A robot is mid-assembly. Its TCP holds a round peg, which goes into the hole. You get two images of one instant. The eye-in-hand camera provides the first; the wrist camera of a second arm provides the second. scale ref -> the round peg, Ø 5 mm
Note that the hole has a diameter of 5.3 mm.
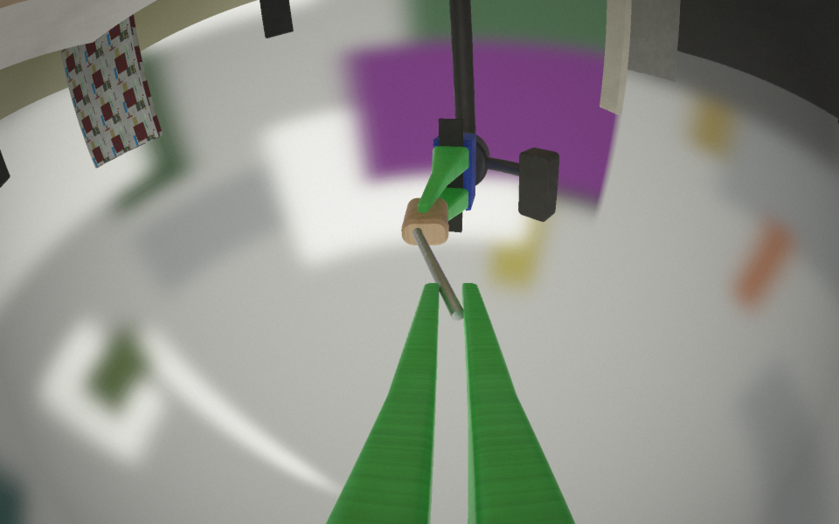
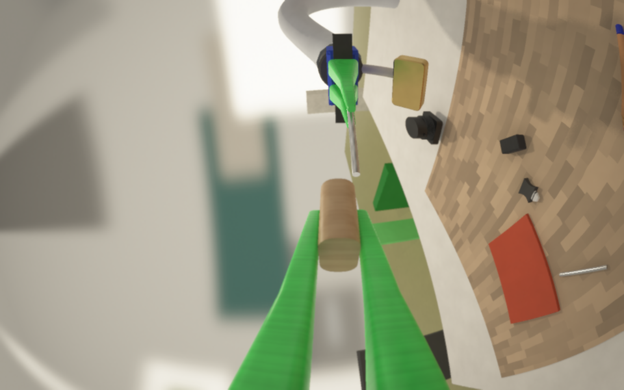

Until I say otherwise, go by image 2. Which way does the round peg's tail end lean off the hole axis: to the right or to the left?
Right
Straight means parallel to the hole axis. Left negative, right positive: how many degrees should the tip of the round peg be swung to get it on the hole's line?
2°
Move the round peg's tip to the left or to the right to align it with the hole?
Left
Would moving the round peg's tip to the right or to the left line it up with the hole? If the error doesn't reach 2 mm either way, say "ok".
Left
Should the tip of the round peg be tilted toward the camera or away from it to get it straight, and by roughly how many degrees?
Toward the camera, 16°
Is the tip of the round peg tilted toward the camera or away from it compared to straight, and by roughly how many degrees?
Away from the camera, 16°
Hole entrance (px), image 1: (417, 231)
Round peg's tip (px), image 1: (416, 232)
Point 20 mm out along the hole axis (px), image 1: (415, 248)
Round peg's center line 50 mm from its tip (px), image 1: (444, 287)
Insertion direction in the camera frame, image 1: [0.07, -0.53, 0.84]
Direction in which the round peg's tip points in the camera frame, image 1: [-0.22, -0.51, 0.83]
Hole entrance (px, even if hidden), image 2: (340, 201)
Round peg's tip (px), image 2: (356, 174)
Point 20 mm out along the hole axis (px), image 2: (339, 178)
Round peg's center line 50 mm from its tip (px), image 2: (351, 120)
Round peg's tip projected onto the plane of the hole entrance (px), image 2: (359, 199)
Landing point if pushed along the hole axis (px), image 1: (419, 215)
